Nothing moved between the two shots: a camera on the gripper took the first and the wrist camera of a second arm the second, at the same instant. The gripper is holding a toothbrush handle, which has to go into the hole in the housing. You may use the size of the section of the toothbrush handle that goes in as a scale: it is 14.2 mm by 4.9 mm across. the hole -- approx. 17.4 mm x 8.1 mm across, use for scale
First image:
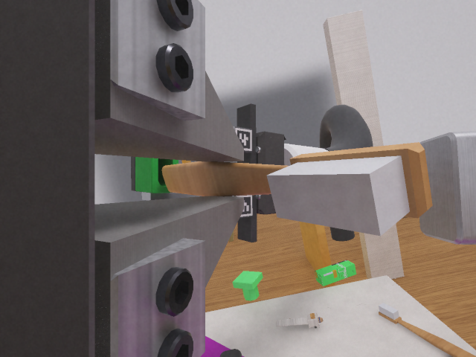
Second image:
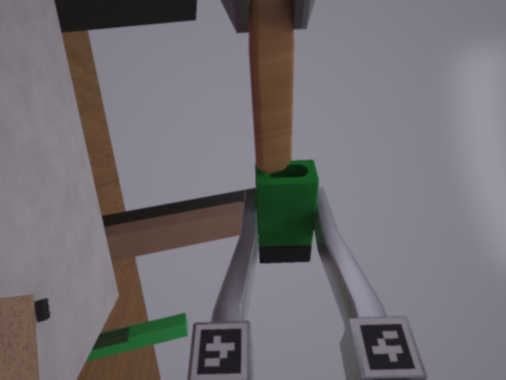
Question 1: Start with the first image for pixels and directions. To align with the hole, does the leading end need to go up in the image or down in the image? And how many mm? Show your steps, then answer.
Leading end at (166, 178), hole at (165, 170)
Gap along the axis ≈ 1.1 mm
Pushed straight in, it lands at (166, 178)
Its miss has a component of 8.8 px down in the image
Scale that way ≈ 1.9 px/mm
Offset = 8.8 / 1.9 = 4.6 mm
Answer: up, 4.6 mm

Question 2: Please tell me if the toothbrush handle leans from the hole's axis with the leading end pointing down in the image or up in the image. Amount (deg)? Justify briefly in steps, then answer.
Leading end at (166, 178)
50 mm back along its center line: (212, 179)
If it were straight, that would be at (212, 177)
The difference has a component of 1.9 px down in the image
At about 2.74 px/mm, that's 1.9 / 2.74 = 0.7 mm
Its rear end leans asin(0.7 / 50) = 1° that way, so its leading end points up in the image
Answer: up, 1 degree

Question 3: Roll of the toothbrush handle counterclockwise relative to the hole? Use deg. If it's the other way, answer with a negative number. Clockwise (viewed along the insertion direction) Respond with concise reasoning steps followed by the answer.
Across its leading end, its midline runs from (164, 171) to (169, 186)
Matched to the hole, that would run from (166, 170) to (166, 187)
So it's rolled about 18° counterclockwise
Answer: 18

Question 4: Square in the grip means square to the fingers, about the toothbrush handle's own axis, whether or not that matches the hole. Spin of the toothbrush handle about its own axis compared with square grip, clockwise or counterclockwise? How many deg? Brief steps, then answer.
Across its leading end, its midline runs from (164, 171) to (169, 186)
Square in the fingers, that would run from (166, 170) to (166, 187)
So it's rolled about 18° counterclockwise
Answer: counterclockwise, 18 degrees
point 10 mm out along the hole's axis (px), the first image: (172, 169)
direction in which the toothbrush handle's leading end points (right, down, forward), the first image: [-0.56, 0.00, 0.83]
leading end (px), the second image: (274, 169)
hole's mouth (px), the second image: (285, 171)
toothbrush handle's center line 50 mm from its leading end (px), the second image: (271, 31)
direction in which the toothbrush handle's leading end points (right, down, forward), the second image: [0.06, 0.75, 0.65]
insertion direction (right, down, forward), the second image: [0.04, 0.75, 0.65]
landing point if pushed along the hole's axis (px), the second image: (274, 171)

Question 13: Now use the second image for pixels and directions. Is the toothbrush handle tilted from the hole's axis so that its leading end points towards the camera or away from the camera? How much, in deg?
0 degrees

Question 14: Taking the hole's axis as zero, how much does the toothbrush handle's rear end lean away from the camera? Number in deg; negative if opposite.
0
